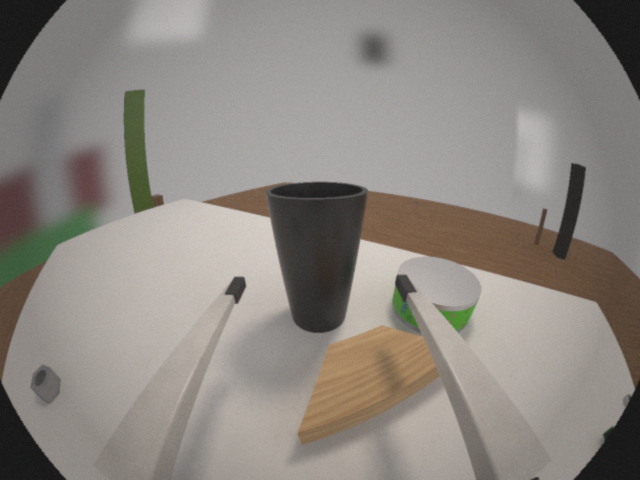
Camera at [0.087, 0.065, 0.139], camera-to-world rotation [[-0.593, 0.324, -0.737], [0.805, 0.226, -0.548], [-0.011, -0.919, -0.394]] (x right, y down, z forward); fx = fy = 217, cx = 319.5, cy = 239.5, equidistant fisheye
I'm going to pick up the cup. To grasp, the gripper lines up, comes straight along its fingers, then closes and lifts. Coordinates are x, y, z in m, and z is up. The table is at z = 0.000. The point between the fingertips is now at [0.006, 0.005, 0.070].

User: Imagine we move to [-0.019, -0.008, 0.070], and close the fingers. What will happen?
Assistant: It slips out as the fingers close.

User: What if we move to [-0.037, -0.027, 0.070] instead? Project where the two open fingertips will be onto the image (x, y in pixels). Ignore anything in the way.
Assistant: [265, 243] and [374, 242]

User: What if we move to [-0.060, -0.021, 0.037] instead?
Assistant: [292, 269] and [386, 267]

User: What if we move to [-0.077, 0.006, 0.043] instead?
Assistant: [328, 265] and [419, 262]

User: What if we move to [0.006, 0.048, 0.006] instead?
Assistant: [308, 381] and [432, 368]

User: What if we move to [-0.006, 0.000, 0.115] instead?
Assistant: [246, 200] and [403, 198]

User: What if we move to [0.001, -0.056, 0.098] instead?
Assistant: [200, 216] and [315, 212]

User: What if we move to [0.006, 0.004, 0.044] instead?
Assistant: [252, 313] and [387, 311]

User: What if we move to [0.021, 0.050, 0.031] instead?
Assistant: [291, 380] and [441, 365]
